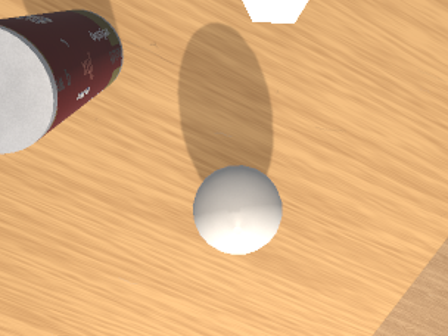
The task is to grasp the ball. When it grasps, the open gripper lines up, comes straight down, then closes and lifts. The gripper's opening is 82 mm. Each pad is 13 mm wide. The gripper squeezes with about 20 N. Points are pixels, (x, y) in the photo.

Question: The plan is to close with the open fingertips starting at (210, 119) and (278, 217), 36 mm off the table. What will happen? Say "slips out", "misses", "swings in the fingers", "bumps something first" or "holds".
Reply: bumps something first
